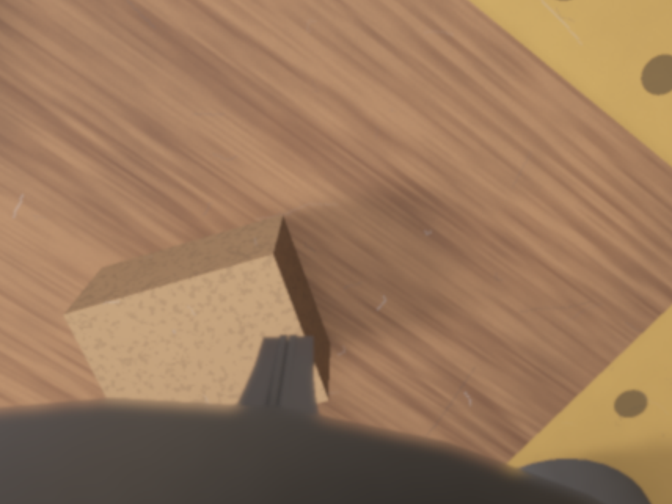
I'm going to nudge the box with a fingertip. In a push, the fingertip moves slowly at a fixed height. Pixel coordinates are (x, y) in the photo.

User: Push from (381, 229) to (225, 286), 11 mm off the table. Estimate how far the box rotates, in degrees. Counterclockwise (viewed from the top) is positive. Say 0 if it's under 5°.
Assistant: 14
